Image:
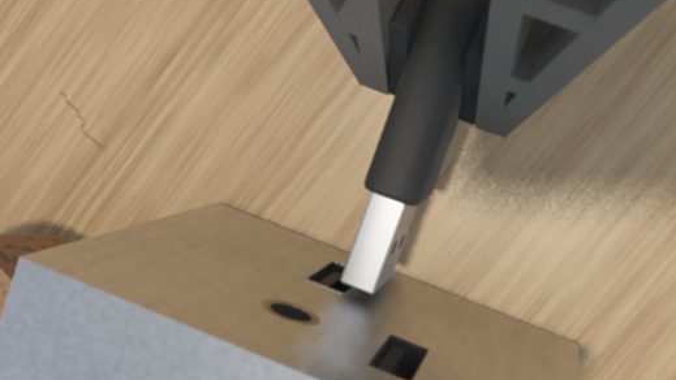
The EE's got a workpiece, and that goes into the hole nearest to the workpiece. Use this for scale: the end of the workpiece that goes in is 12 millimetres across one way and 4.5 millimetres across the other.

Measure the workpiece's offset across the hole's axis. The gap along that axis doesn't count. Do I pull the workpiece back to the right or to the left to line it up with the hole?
left
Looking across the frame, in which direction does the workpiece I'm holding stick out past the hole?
To the right.
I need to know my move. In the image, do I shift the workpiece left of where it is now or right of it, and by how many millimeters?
Left of it, 3.6 mm
